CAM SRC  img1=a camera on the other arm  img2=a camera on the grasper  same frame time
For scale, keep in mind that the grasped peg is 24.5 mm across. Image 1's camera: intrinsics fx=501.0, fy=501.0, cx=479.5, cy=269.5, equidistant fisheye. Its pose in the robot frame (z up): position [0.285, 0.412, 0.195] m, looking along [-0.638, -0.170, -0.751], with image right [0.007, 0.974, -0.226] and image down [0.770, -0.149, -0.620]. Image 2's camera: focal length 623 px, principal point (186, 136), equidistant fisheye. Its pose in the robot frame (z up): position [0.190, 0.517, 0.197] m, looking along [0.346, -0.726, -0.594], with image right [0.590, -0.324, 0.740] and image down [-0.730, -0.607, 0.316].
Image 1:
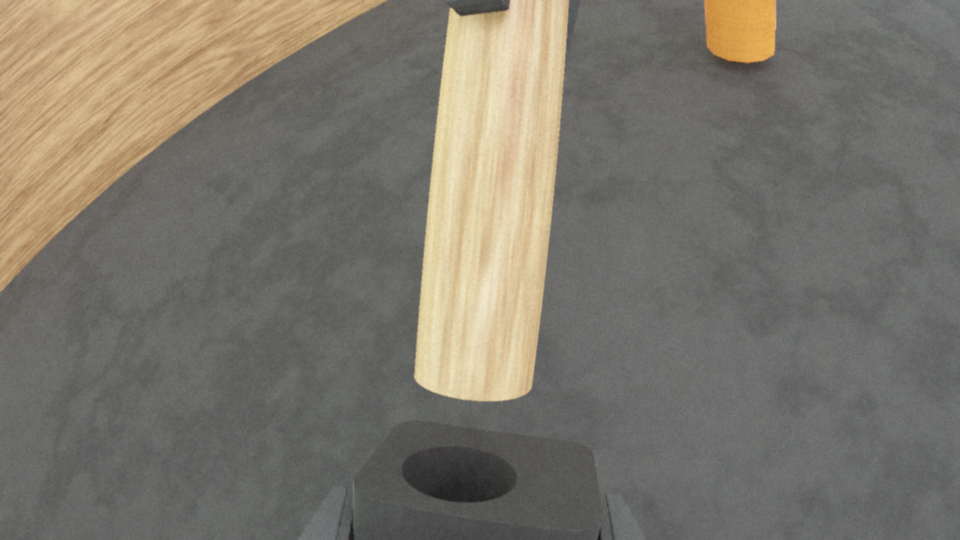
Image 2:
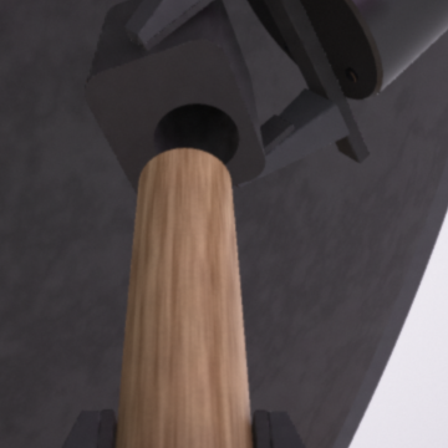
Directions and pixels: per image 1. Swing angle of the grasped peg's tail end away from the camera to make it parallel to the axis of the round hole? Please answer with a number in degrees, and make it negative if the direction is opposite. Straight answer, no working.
0
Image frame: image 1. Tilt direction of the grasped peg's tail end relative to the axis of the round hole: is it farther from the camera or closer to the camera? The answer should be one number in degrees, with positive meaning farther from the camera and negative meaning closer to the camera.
0
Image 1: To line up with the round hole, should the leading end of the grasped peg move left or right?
left
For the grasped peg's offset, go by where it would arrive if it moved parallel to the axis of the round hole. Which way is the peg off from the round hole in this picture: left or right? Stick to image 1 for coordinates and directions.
right
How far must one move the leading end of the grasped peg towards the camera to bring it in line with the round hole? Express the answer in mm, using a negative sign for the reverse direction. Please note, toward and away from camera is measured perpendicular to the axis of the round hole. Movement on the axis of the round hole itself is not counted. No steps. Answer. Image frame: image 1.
3
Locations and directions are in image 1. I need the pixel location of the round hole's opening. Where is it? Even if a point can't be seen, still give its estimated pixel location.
(459, 471)
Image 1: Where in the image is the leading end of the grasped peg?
(473, 379)
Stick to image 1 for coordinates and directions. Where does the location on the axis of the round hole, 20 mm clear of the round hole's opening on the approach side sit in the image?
(467, 386)
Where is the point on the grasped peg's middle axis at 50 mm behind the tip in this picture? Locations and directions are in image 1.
(496, 137)
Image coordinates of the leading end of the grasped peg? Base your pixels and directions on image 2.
(185, 186)
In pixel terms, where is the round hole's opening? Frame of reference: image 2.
(196, 140)
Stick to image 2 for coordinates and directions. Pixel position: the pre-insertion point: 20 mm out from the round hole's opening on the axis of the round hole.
(197, 182)
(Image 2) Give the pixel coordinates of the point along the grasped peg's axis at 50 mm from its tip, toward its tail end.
(184, 337)
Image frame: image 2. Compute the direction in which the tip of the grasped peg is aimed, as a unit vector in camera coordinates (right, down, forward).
[0.00, -0.56, 0.83]
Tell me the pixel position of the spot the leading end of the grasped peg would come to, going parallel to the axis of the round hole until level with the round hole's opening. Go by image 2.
(185, 142)
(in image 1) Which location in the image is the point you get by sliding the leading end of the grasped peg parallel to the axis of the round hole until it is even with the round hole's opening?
(464, 465)
